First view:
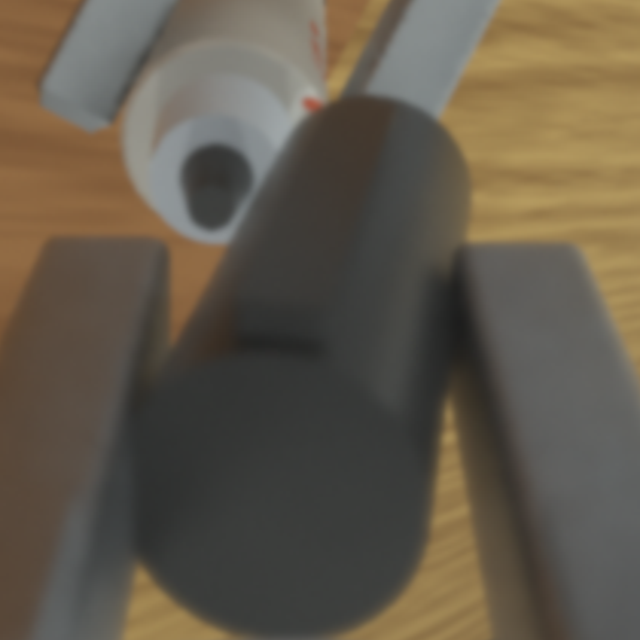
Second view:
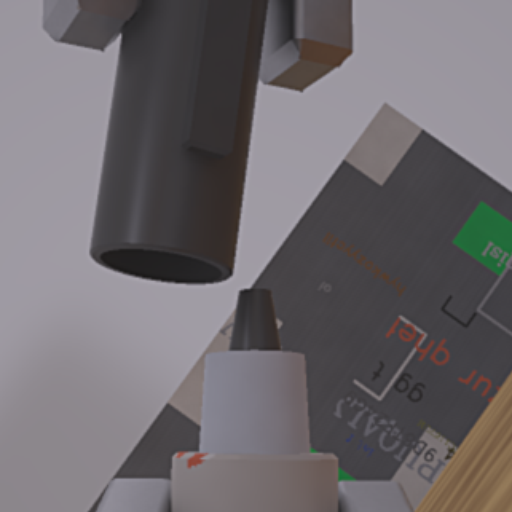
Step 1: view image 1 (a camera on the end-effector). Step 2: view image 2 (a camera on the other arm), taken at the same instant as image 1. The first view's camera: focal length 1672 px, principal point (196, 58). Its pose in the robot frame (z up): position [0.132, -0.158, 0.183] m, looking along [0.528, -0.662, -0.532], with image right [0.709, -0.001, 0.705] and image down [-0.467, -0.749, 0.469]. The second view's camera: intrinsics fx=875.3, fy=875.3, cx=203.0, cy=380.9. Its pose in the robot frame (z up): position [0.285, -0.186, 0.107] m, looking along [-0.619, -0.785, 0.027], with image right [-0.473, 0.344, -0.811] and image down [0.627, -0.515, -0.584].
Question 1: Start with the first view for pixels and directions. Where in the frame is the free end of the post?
(211, 208)
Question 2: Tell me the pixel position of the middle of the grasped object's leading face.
(371, 190)
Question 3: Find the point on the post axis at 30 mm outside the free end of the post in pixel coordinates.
(185, 345)
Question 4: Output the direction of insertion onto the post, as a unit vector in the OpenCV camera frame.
[0.07, -0.24, 0.97]
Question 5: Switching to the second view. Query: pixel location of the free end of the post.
(255, 291)
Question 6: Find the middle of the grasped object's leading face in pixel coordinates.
(161, 266)
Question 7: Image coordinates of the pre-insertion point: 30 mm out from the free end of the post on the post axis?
(255, 63)
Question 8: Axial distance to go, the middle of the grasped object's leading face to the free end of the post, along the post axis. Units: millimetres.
1.5 mm
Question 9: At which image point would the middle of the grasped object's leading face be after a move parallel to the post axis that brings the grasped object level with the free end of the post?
(161, 279)
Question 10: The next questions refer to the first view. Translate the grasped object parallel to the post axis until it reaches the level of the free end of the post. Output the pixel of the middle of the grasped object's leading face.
(370, 185)
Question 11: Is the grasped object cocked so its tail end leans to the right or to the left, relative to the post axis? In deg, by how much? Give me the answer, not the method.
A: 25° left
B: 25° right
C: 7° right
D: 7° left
D
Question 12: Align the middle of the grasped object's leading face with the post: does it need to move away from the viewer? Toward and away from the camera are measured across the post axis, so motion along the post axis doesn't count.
Yes
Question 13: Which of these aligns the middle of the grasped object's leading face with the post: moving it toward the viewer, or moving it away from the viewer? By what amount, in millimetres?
2.8 mm away
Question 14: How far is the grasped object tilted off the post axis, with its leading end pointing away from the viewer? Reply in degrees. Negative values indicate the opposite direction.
0
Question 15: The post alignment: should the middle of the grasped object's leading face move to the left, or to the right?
Left
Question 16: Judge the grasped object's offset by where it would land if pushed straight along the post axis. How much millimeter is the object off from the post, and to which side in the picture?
13.9 mm to the right
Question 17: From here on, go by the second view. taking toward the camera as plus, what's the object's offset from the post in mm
+8.1 mm
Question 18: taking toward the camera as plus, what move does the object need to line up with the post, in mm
-8.1 mm
